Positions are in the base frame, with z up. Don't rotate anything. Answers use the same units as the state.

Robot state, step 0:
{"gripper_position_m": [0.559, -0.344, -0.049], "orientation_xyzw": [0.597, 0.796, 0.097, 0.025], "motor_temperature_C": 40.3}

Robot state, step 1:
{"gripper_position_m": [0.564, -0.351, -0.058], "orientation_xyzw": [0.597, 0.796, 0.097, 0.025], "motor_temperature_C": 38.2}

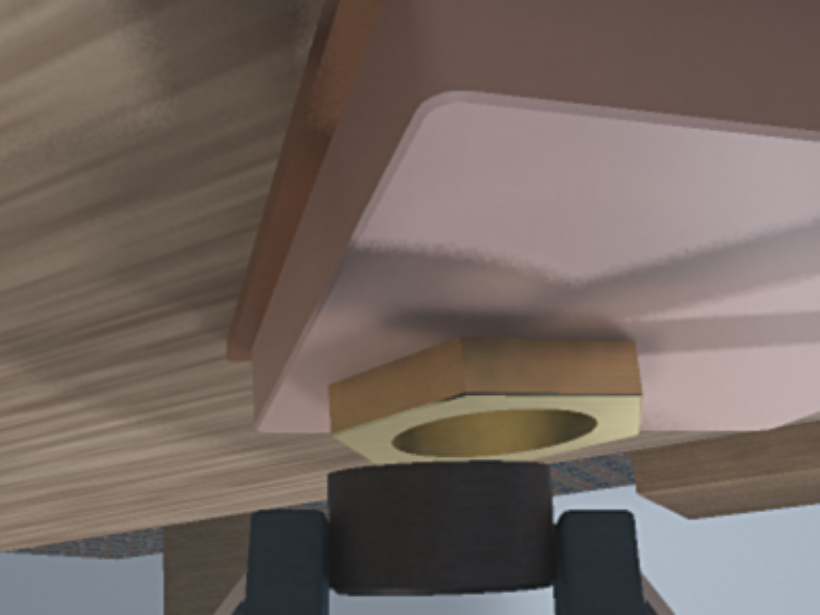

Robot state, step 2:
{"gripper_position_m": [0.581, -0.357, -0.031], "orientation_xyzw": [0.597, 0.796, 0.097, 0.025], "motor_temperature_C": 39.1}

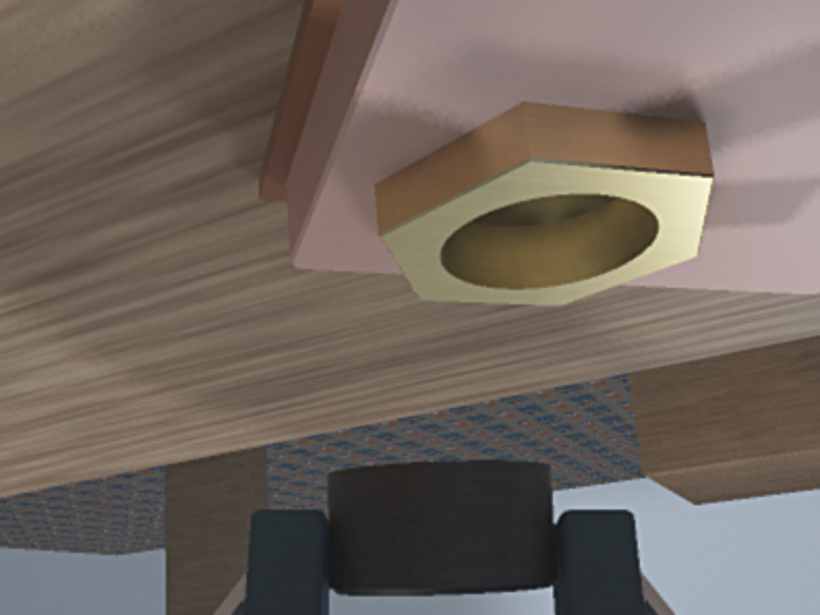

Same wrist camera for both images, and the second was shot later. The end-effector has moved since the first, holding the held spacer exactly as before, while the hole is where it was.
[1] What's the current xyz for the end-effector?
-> [0.581, -0.357, -0.031]
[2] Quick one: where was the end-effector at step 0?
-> [0.559, -0.344, -0.049]
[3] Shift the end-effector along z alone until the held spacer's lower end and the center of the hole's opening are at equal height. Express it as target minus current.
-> [0.000, 0.000, -0.038]
